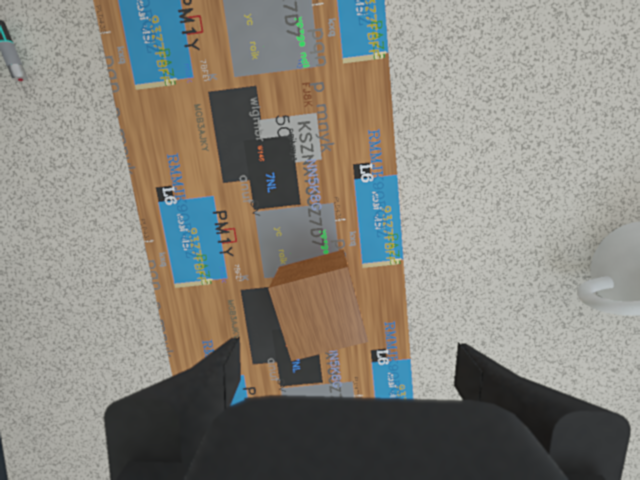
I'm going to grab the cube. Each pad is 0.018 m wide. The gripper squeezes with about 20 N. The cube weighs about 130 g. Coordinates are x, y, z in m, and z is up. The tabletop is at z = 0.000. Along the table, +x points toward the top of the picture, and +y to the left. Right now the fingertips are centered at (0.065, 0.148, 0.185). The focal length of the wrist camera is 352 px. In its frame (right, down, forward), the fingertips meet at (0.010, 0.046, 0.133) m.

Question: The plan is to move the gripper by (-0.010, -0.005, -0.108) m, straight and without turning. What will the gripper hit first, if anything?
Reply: Nothing

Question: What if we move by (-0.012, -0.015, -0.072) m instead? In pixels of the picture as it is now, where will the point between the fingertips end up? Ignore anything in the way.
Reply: (364, 315)

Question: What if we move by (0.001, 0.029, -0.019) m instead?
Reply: (278, 334)

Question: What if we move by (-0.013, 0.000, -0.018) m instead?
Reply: (344, 366)

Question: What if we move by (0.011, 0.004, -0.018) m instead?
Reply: (335, 314)

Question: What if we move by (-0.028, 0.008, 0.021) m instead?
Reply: (326, 472)

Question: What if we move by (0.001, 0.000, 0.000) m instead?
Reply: (347, 358)

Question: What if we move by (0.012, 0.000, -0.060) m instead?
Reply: (341, 282)

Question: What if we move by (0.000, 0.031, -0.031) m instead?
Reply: (276, 325)
